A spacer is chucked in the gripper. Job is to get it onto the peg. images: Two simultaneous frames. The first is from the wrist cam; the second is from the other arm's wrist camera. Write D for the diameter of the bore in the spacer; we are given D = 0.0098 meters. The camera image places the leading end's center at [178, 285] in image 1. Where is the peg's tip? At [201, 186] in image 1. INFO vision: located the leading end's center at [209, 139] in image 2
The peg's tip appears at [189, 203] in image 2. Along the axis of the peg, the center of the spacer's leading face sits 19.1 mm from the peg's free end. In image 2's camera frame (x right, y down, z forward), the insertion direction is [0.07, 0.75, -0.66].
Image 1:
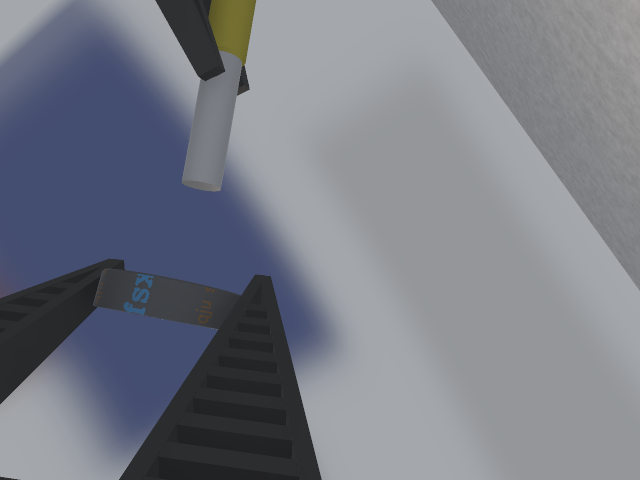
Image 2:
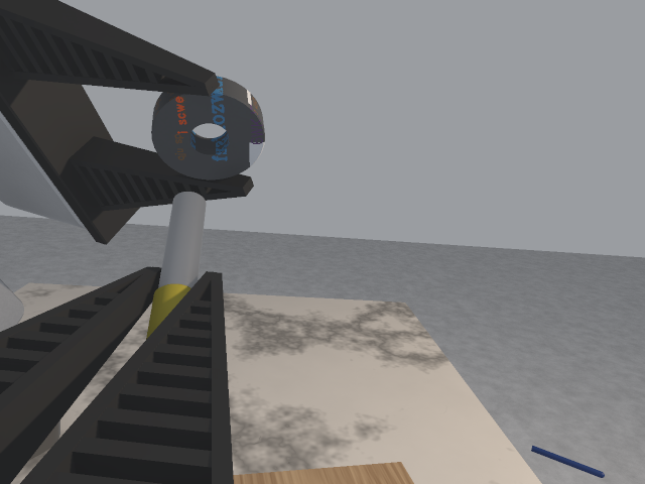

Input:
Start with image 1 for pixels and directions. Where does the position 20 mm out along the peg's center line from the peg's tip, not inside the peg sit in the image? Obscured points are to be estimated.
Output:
[182, 290]

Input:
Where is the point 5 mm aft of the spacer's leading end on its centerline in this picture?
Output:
[172, 310]

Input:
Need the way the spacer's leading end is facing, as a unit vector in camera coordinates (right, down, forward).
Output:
[0.18, -0.96, 0.21]

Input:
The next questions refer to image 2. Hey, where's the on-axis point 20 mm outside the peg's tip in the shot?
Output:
[197, 148]

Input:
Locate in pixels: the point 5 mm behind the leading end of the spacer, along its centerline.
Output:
[209, 127]

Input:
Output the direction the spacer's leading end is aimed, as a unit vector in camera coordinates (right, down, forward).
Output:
[0.15, 0.76, -0.63]

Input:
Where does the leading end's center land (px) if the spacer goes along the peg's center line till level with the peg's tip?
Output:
[203, 192]

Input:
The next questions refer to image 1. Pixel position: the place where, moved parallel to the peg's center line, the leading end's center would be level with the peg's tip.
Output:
[195, 189]

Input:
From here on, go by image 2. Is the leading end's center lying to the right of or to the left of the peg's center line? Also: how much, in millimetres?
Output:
Right, 2.7 mm

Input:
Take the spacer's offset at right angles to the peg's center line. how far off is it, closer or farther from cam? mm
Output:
closer, 4.1 mm

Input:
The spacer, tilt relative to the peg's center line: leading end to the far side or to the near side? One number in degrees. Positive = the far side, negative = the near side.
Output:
0

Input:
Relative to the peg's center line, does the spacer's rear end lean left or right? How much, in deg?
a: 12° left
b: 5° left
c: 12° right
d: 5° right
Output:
b

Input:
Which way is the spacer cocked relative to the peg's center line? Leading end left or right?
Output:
Right
